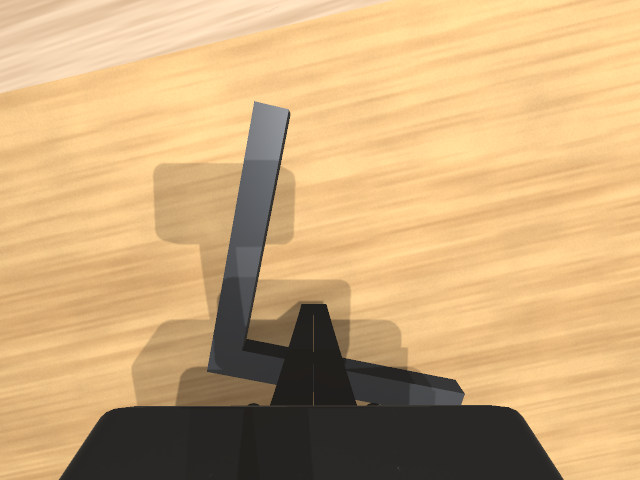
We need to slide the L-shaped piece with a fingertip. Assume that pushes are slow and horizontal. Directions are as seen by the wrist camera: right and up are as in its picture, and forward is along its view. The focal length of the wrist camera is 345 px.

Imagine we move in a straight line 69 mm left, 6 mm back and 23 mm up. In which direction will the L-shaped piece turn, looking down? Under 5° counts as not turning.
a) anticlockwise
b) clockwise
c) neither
c
